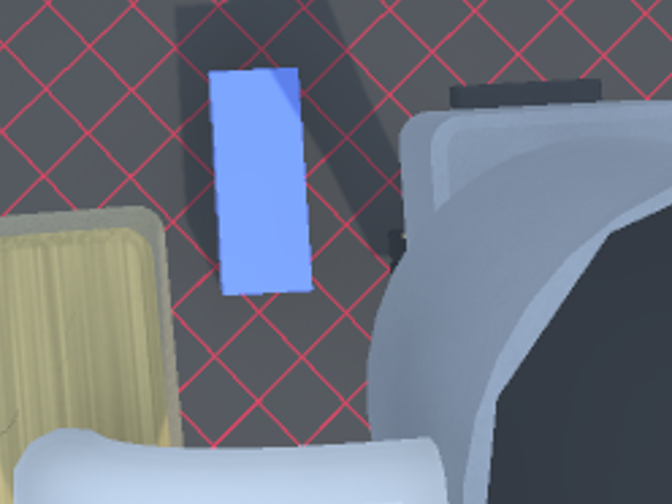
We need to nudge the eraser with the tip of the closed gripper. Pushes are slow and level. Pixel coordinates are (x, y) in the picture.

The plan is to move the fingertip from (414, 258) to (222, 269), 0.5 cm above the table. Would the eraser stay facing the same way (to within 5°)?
No.

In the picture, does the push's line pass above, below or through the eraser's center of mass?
Below it

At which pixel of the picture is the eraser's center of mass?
(258, 178)

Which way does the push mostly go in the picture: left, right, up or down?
left
